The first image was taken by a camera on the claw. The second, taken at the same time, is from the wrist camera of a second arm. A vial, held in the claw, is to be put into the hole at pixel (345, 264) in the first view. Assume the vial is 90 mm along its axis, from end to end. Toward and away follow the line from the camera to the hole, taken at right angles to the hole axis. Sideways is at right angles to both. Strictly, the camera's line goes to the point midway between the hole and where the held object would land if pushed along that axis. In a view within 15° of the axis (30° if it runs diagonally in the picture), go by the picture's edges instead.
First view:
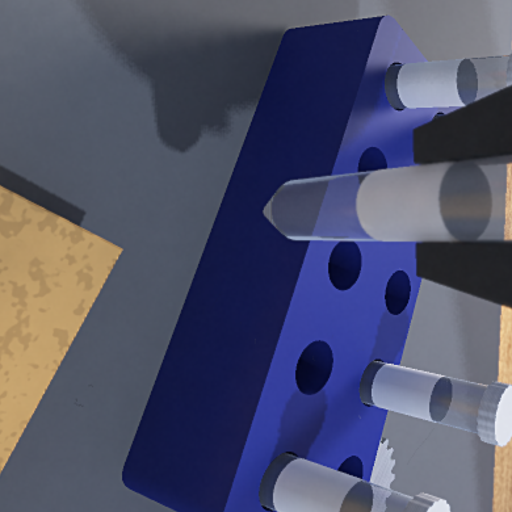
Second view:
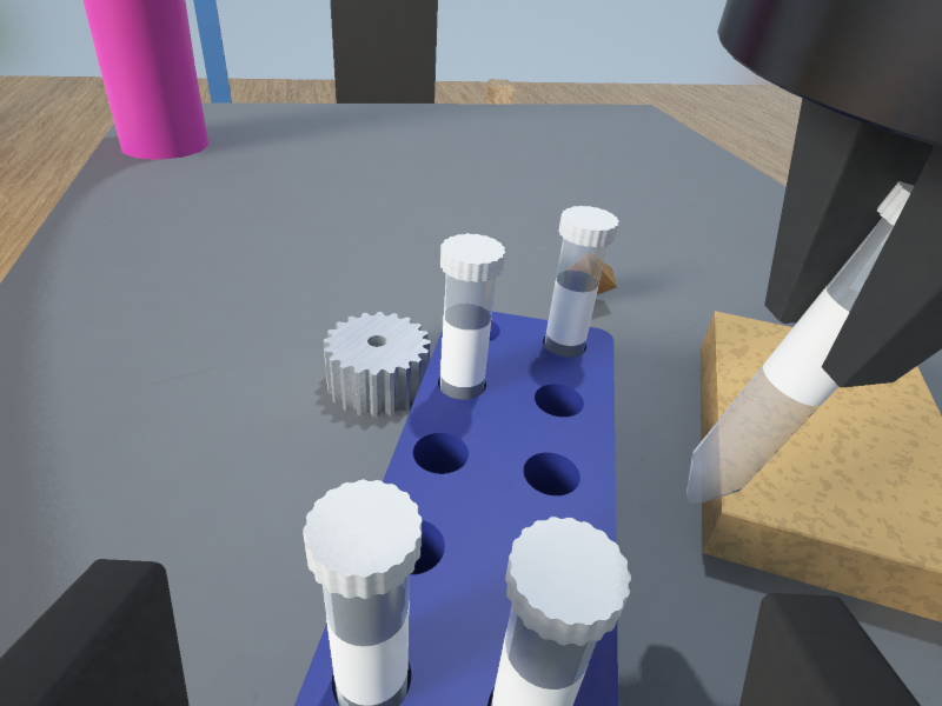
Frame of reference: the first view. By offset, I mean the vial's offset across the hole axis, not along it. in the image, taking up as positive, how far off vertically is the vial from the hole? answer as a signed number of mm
+13 mm
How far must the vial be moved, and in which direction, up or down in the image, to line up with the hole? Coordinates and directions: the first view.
13 mm down
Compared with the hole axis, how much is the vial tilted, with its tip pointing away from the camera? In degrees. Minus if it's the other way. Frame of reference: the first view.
13
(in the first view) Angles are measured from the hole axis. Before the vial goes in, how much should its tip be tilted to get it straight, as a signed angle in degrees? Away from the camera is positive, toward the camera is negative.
-13°
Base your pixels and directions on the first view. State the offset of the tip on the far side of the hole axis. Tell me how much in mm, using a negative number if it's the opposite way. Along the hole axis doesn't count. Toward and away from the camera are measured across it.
-36
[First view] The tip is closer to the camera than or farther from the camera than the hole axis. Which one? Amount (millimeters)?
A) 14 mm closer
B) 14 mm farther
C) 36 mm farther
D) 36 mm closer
D
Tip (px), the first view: [269, 211]
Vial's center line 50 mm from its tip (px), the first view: [403, 204]
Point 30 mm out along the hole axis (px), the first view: [427, 275]
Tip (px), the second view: [692, 499]
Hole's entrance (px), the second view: [551, 473]
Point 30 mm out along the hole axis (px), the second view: [569, 393]
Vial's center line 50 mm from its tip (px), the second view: [808, 364]
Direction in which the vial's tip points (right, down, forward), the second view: [-0.30, 0.75, 0.60]
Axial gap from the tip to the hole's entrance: 3 mm
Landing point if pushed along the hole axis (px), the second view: [689, 505]
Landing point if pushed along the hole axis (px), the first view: [262, 211]
